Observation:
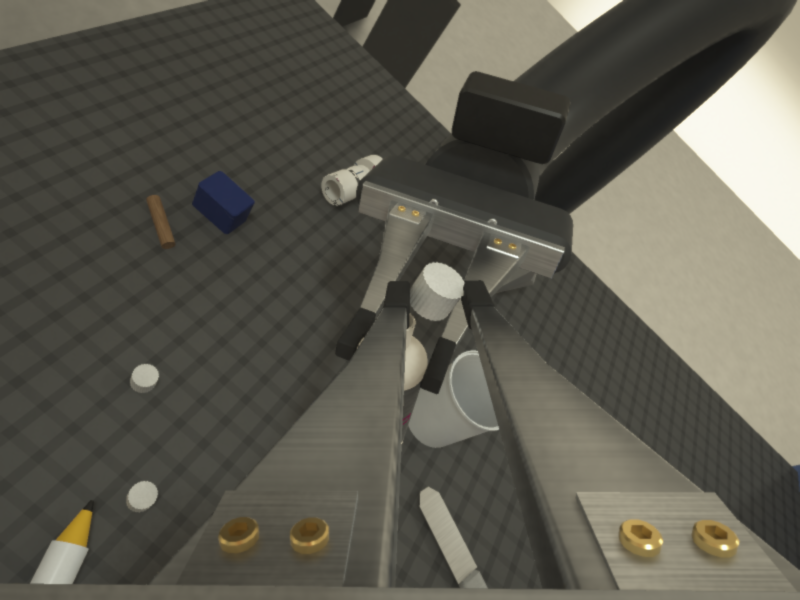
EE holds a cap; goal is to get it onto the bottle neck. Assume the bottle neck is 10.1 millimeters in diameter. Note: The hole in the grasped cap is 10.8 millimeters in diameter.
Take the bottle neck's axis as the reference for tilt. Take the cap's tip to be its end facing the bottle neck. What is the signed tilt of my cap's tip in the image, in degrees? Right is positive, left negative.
-15°
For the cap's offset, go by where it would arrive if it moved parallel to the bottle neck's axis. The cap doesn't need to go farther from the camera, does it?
Yes, it does.
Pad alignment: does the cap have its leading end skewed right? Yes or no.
no
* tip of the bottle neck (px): [401, 319]
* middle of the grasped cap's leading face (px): [428, 302]
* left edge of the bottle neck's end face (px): [386, 316]
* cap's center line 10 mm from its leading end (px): [442, 282]
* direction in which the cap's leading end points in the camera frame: [-0.40, 0.62, 0.68]
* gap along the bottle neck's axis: 12 mm
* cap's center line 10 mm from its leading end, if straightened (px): [435, 279]
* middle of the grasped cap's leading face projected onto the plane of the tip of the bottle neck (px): [421, 327]
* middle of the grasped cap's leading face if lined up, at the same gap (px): [407, 294]
